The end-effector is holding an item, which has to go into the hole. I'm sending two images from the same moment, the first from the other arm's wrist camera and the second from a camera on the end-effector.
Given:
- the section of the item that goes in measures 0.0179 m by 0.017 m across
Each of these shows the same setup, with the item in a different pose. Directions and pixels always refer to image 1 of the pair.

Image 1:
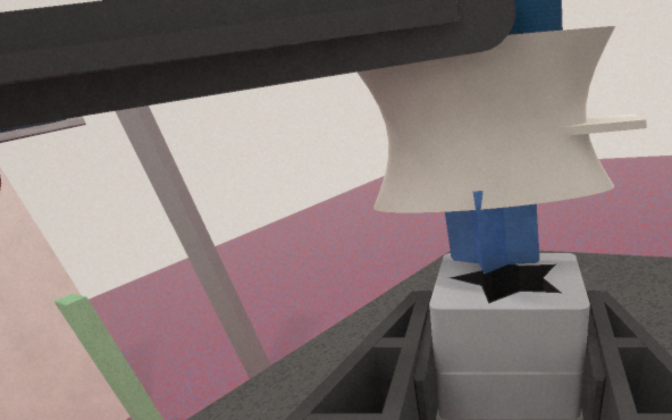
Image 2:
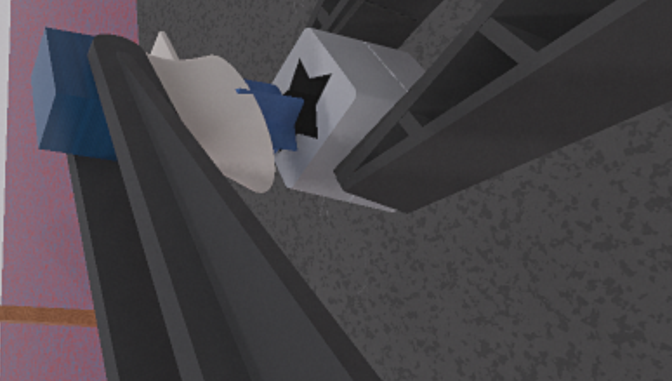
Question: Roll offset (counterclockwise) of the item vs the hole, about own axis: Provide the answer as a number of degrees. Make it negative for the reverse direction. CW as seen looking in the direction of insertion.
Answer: 1
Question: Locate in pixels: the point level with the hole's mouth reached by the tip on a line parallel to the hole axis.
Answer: [499, 268]
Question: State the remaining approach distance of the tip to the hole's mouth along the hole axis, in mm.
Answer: 2.5 mm

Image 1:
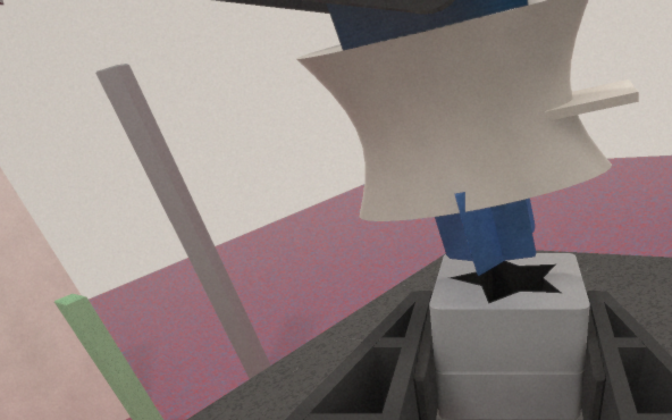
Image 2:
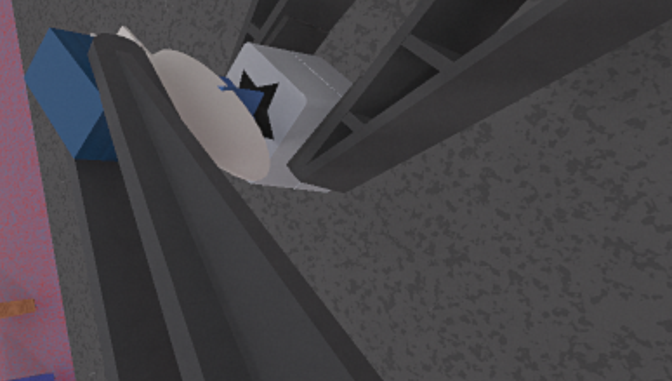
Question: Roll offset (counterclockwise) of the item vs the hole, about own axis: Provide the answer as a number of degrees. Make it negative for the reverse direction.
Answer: -2
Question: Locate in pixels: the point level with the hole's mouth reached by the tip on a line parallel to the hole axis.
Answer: [496, 278]
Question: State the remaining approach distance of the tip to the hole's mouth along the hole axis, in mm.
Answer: 5.5 mm

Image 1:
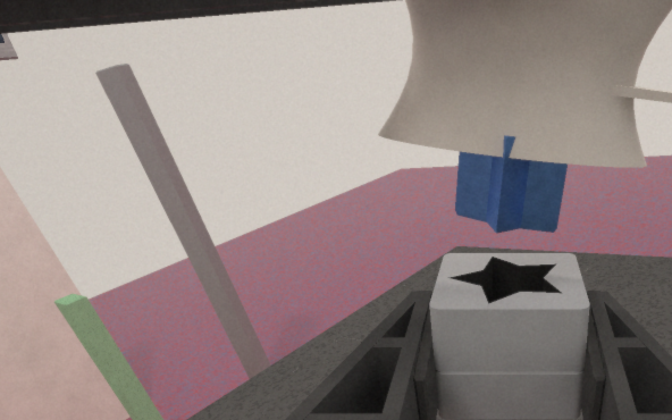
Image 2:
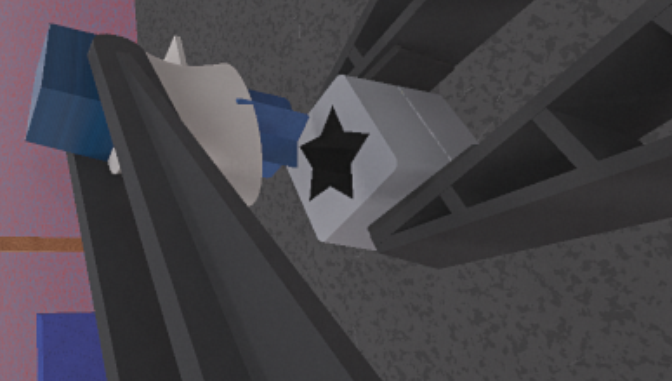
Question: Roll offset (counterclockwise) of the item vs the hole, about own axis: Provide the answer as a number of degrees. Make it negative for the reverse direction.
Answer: 6
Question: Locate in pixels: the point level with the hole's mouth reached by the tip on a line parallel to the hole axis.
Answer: [508, 283]
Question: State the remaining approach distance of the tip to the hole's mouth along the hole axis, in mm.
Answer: 12.1 mm

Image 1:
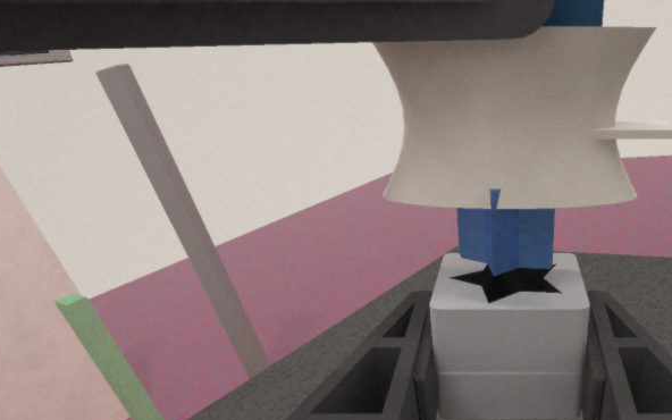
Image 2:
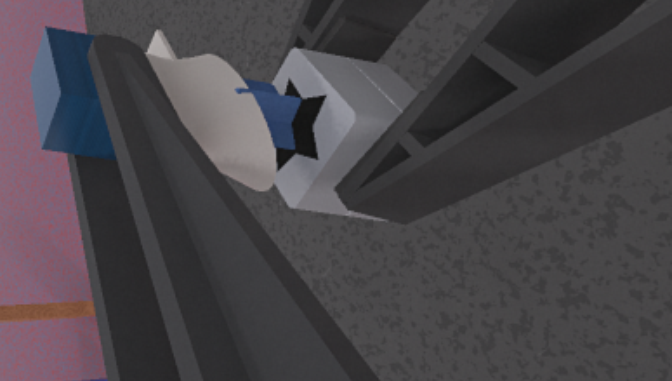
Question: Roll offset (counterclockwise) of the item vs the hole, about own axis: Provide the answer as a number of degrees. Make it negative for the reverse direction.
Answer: 0
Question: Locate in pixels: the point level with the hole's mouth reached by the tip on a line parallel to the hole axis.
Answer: [509, 277]
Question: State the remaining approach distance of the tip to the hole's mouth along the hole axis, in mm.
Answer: 4.0 mm

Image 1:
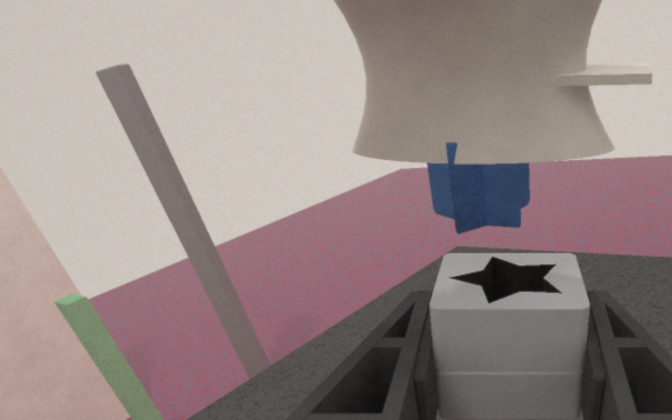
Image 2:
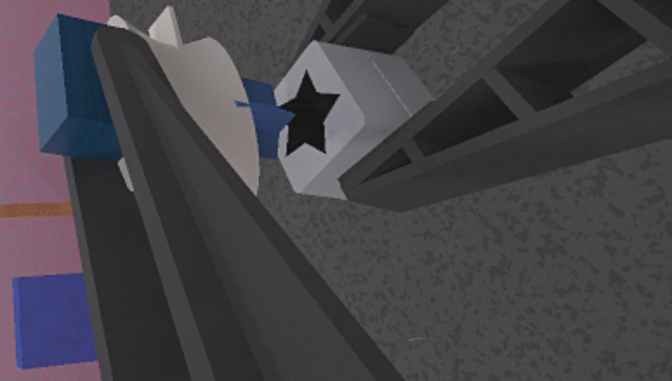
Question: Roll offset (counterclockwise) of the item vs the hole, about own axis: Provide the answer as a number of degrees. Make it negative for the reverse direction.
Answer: -10
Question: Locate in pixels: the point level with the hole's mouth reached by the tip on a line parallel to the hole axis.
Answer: [485, 277]
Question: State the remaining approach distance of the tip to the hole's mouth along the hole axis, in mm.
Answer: 12.1 mm

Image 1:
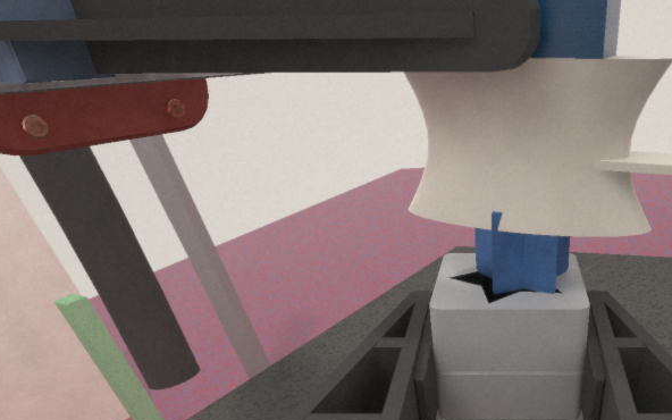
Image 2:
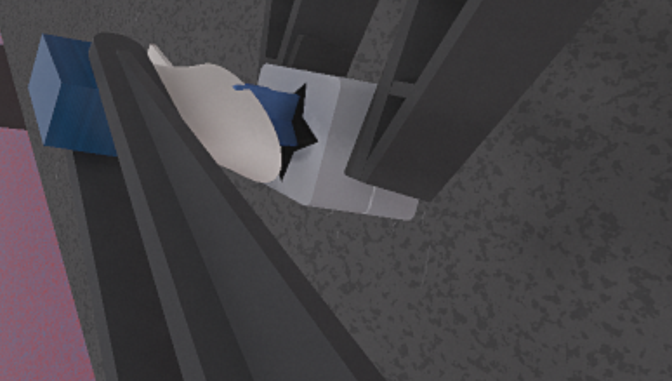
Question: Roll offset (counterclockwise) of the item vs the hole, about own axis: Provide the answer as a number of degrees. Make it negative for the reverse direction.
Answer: -17
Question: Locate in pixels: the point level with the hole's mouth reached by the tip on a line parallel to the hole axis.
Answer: [522, 278]
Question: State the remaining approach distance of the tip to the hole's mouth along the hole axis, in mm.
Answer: 0.1 mm
